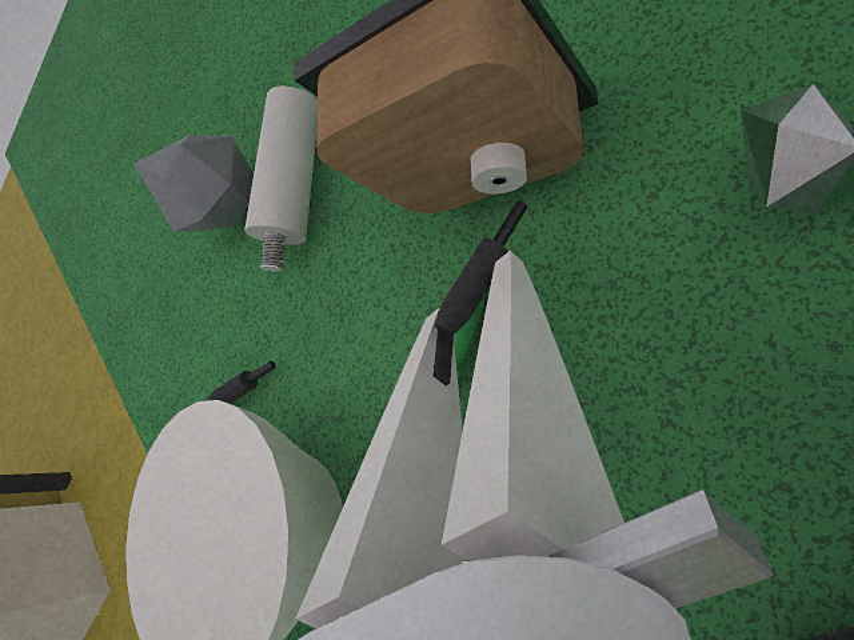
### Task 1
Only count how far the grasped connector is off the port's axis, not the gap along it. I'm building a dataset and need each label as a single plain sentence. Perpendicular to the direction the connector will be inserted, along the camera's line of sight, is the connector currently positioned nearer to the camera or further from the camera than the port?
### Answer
It is positioned further from the camera.
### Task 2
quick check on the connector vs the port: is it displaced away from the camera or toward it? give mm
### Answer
away from the camera, 10.7 mm
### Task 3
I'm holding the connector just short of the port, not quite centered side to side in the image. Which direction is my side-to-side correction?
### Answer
Leftward.
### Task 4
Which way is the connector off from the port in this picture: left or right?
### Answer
right
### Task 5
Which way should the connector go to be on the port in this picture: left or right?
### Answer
left
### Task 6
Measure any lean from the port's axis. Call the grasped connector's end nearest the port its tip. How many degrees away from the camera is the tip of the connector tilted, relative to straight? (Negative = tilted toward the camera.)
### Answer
10.3°
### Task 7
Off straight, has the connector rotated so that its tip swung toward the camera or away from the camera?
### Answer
Away from the camera
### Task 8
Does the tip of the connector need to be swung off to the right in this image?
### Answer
No.
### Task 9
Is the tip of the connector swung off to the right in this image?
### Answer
Yes.
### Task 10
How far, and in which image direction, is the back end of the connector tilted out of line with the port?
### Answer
32.0° to the left
